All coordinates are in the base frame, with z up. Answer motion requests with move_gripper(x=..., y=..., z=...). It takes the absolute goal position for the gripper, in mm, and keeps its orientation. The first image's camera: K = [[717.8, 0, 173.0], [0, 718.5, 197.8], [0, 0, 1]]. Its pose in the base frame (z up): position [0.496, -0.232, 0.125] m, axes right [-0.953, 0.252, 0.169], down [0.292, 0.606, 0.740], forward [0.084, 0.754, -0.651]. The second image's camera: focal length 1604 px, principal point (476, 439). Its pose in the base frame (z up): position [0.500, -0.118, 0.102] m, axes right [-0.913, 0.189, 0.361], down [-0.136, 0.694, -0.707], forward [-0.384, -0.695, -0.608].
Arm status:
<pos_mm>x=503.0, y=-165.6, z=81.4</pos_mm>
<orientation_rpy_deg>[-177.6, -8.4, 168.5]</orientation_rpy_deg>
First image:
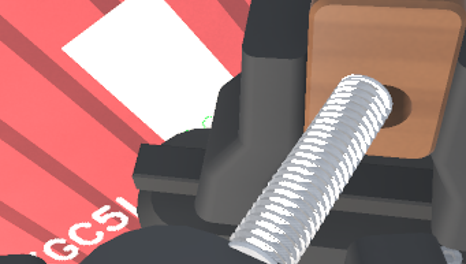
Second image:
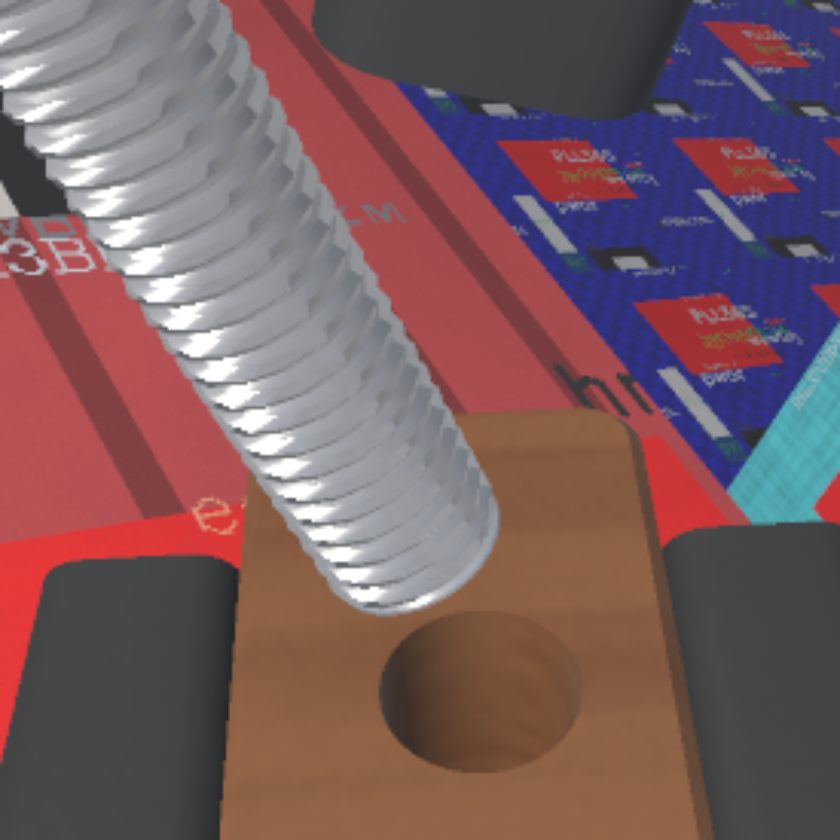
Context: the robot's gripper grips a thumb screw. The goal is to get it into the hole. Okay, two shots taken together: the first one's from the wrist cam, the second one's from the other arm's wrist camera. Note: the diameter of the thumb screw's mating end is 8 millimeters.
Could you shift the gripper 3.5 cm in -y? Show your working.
Now at x=503.0, y=-165.6, z=81.4
Move by x=0.0, y=-35.0, z=0.0
x: 503.0 + 0.0 = 503.0
y: -165.6 - 35.0 = -200.6
z: 81.4 + 0.0 = 81.4
Final answer: move_gripper(x=503.0, y=-200.6, z=81.4)
